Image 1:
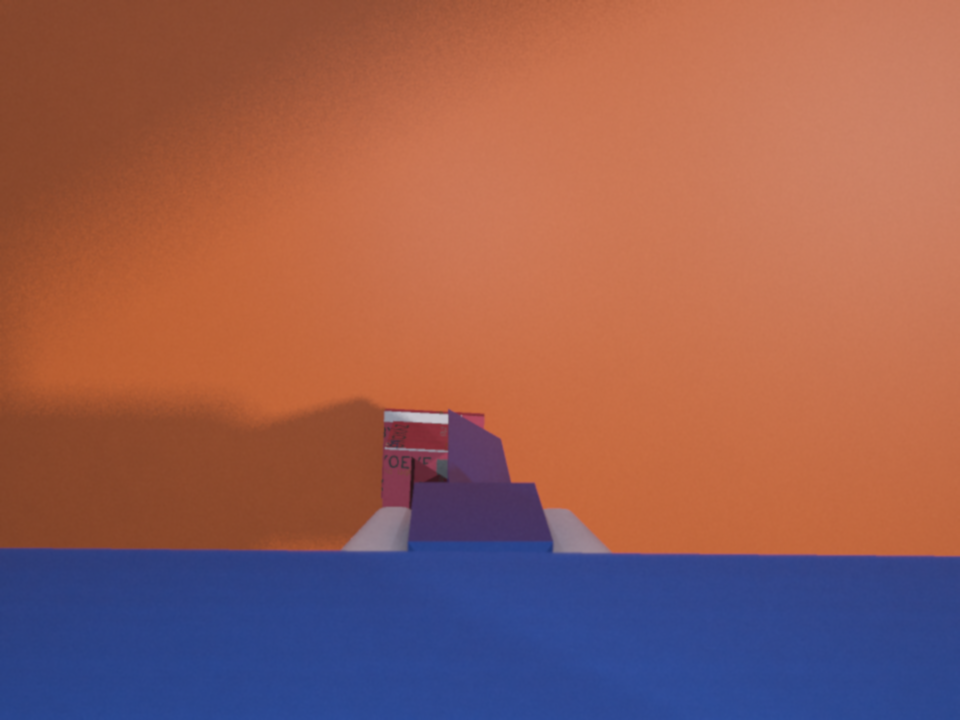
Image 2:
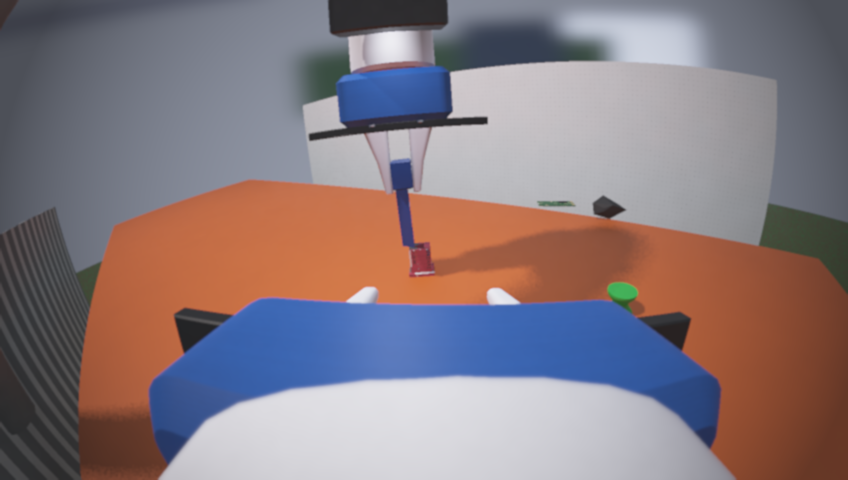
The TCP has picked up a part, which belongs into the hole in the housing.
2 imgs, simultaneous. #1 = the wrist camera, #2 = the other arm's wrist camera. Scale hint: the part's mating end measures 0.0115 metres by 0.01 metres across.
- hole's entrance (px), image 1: [428, 489]
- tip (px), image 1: [465, 438]
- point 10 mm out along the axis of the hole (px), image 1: [427, 506]
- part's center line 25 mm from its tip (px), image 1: [469, 480]
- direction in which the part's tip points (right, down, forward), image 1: [-0.04, -0.18, 0.98]
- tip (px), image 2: [410, 245]
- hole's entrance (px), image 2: [419, 246]
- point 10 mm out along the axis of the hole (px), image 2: [418, 235]
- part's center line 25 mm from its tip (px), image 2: [406, 216]
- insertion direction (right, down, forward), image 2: [0.07, 0.93, 0.36]
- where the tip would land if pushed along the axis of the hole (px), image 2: [411, 252]
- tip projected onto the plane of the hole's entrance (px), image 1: [465, 429]
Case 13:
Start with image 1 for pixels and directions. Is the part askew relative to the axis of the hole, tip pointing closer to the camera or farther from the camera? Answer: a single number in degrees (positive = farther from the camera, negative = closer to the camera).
0
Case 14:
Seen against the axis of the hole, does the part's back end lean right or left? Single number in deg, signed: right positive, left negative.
+1
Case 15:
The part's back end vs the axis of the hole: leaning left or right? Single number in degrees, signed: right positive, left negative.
+1
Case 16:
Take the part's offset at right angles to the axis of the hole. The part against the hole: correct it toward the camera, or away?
away
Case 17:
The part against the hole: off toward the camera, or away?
toward the camera
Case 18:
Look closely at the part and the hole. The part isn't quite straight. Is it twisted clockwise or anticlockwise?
anticlockwise
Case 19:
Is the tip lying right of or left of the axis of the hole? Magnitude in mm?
6.5 mm right
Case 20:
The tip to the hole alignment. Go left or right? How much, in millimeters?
6.5 mm left
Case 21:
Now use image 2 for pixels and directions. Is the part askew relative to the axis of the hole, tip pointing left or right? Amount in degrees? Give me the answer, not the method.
1 deg right
